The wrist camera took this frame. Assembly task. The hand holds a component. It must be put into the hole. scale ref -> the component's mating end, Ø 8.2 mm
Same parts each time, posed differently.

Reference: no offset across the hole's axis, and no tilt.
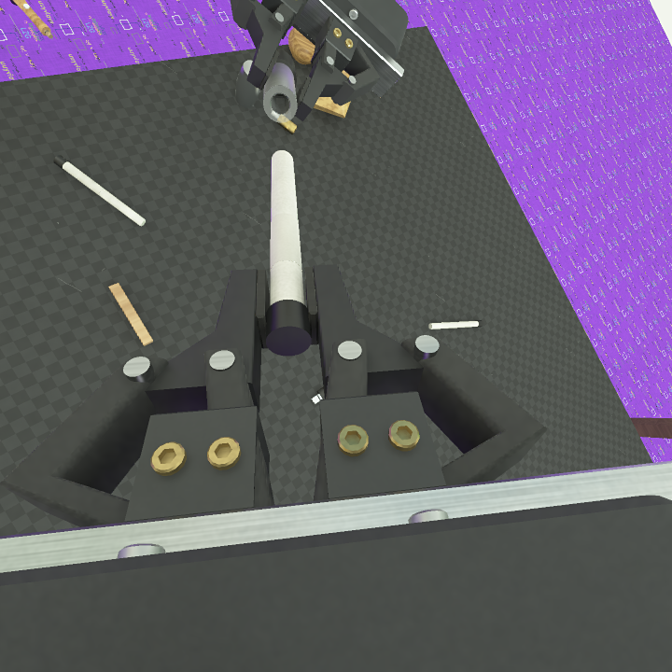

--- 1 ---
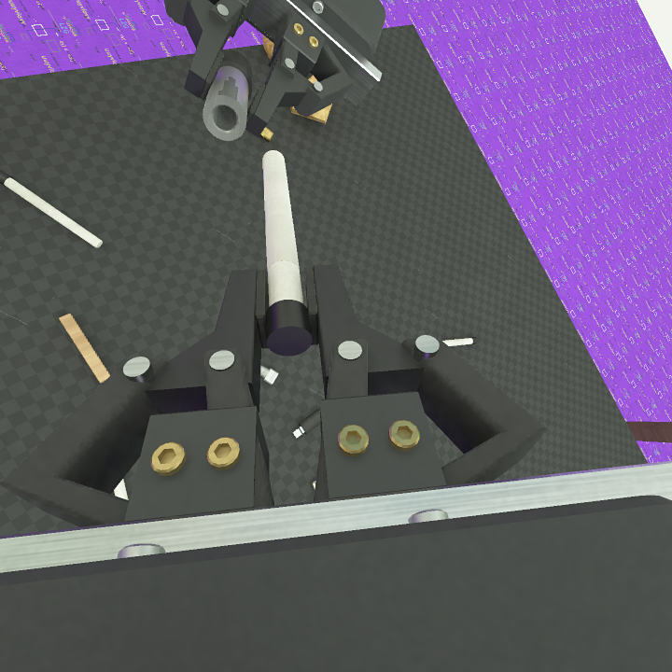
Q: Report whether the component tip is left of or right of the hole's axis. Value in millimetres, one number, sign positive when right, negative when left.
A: +19.0
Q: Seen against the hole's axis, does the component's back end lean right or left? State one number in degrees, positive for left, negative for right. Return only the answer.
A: -1
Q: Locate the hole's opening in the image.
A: [224, 118]
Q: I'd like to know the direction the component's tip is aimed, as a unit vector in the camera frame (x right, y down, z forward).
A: [-0.15, -0.73, 0.67]
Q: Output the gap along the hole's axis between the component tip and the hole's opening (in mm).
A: 20.4

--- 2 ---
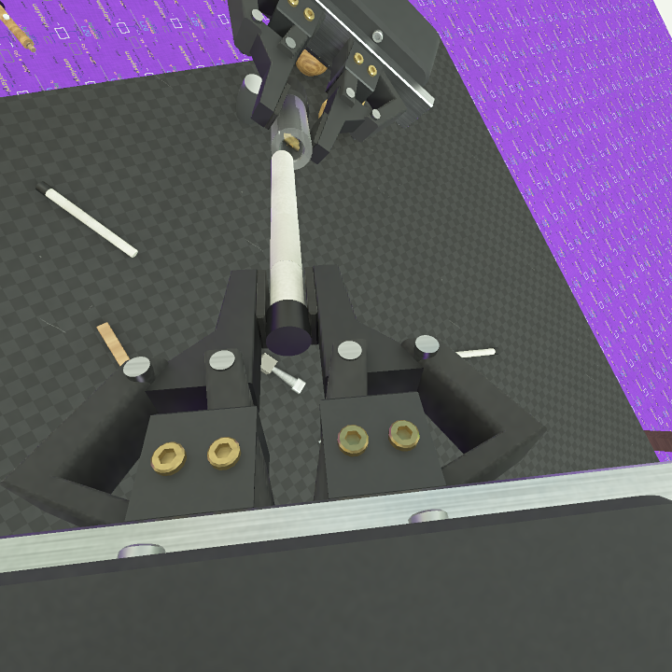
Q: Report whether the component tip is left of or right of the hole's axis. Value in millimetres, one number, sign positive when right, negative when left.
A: -3.9
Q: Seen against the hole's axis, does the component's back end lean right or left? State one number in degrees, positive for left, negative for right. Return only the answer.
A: 0
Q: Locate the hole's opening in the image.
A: [291, 149]
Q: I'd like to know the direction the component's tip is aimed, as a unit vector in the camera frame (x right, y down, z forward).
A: [-0.11, -0.73, 0.67]
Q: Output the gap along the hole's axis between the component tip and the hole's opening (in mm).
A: 11.7

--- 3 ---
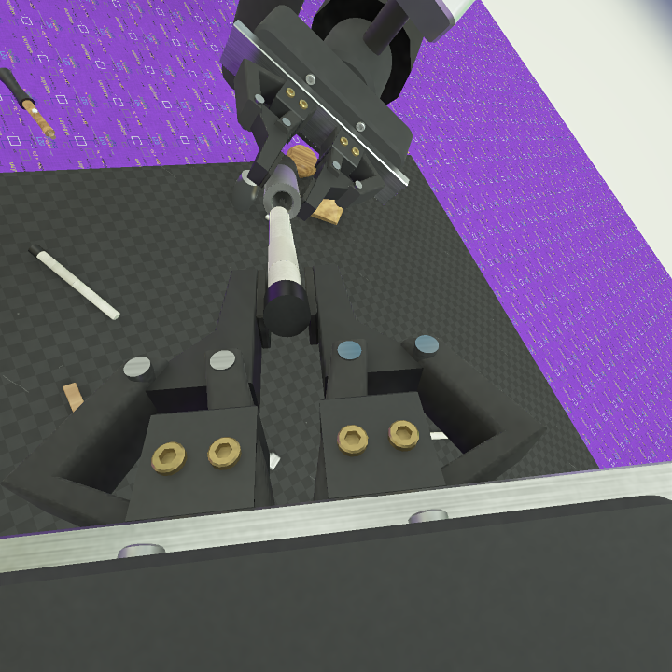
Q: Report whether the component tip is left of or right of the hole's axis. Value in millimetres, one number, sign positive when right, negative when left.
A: -1.5
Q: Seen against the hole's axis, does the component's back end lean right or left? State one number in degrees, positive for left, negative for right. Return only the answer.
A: -1
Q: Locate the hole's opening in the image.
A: [282, 202]
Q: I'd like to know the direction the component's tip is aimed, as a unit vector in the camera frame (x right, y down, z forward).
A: [-0.15, -0.49, 0.86]
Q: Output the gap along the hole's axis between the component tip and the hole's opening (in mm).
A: 13.9

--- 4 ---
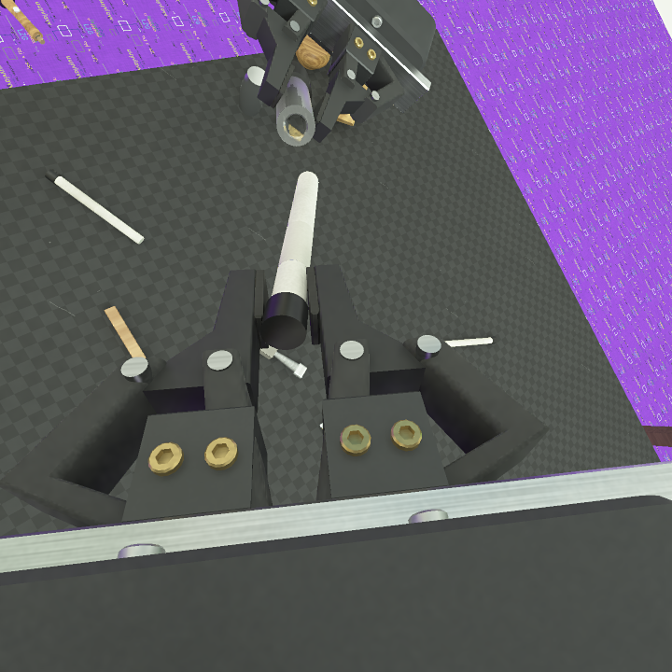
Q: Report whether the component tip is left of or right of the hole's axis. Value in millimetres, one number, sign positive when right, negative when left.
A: +2.3
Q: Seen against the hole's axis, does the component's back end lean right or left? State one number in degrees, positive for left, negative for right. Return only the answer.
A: +6
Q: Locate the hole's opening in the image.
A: [296, 126]
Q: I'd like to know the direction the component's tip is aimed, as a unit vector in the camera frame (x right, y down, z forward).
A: [0.00, -0.65, 0.76]
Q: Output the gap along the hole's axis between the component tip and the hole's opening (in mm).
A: 29.7
